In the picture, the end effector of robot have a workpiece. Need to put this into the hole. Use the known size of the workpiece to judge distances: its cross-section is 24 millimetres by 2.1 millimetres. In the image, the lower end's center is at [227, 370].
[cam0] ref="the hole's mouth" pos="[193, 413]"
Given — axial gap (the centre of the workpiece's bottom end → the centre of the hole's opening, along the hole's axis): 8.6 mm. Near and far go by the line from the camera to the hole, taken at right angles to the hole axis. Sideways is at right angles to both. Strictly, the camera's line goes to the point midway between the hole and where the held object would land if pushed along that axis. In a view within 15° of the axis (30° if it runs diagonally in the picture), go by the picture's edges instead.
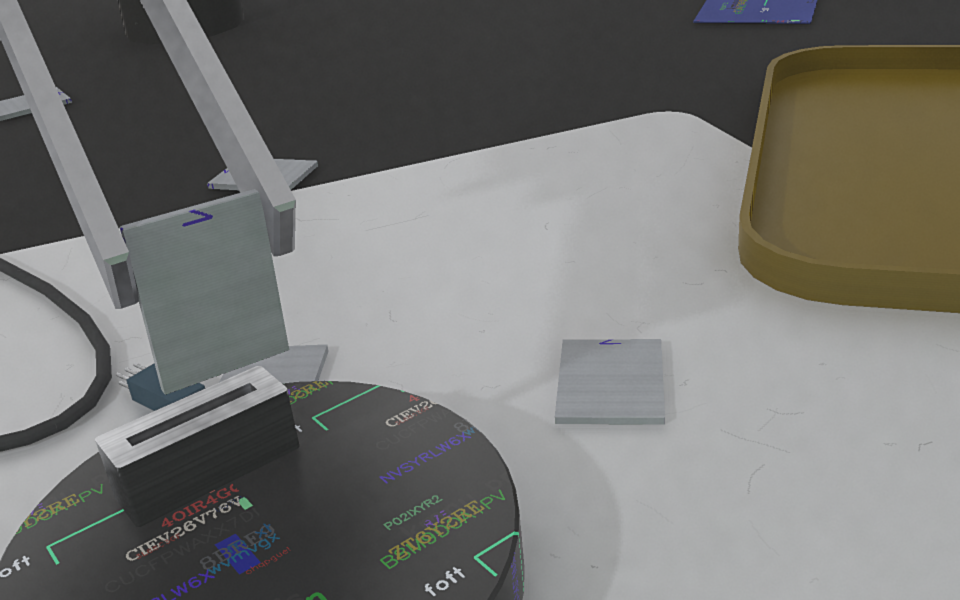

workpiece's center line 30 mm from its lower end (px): [193, 219]
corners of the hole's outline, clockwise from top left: [125, 438], [249, 382], [257, 389], [132, 446]
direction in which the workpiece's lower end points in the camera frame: [0.08, 0.89, 0.46]
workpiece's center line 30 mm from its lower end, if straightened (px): [190, 222]
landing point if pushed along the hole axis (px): [236, 408]

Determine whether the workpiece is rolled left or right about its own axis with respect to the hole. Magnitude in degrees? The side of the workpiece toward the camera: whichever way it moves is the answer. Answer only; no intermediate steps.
left, 4.4°

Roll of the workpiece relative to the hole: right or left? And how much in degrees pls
left, 4.4°

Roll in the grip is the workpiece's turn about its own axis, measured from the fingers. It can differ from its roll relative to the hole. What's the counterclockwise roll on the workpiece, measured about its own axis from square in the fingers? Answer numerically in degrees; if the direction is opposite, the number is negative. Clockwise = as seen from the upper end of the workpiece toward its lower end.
3.9

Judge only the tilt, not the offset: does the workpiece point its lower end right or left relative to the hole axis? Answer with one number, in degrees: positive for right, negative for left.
-1.5

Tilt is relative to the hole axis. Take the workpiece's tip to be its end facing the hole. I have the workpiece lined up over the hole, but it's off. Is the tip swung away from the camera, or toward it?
Toward the camera.

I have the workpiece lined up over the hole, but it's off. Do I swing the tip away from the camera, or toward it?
Away from the camera.
